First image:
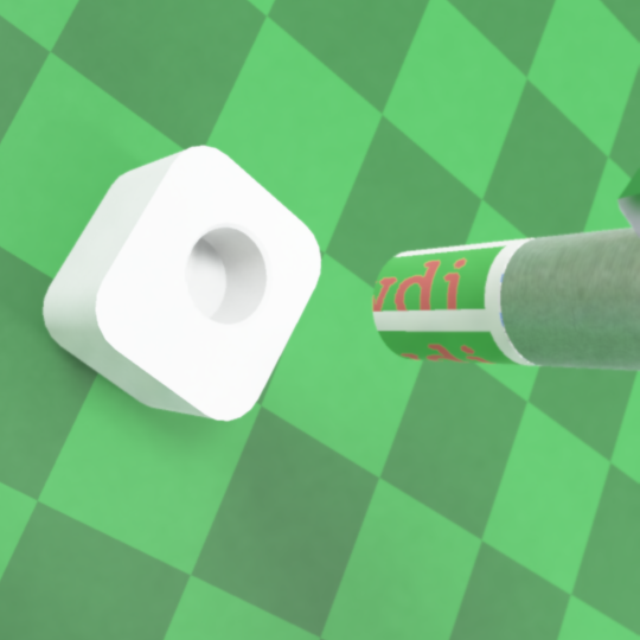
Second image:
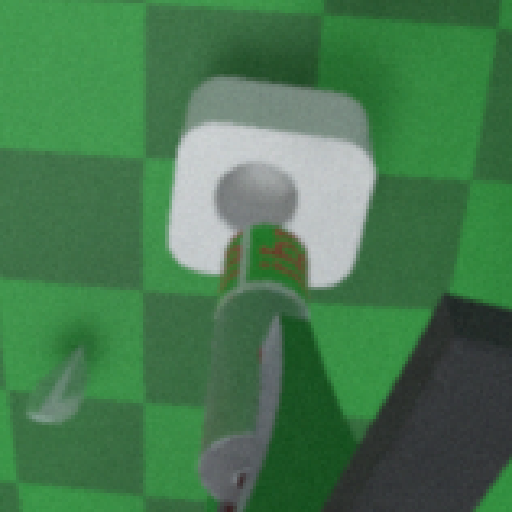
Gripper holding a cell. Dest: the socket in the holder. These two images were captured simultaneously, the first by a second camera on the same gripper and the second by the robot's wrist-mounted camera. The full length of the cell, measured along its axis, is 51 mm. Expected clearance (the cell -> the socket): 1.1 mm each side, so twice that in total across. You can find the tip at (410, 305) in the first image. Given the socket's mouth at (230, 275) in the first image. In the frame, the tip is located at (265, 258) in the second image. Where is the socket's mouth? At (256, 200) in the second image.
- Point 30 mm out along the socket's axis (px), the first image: (365, 262)
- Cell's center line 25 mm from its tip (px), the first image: (605, 299)
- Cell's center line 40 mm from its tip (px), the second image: (256, 422)
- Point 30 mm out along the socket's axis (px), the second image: (250, 289)
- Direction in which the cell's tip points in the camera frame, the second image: [0.06, -0.48, 0.88]
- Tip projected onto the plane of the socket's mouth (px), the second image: (270, 166)
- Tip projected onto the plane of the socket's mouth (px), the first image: (259, 310)
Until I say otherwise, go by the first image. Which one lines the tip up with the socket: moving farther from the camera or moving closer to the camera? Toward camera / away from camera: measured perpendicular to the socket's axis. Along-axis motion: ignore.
Closer
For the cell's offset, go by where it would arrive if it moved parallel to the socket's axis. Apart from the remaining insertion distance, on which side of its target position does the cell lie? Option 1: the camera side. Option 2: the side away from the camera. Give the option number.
2
